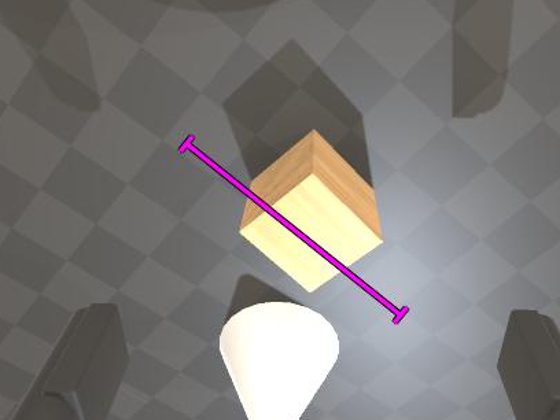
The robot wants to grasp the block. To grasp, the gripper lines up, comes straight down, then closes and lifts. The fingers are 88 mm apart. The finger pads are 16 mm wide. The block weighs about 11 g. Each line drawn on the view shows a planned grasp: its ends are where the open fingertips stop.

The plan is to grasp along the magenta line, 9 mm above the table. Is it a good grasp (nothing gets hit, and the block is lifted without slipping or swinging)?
Yes.
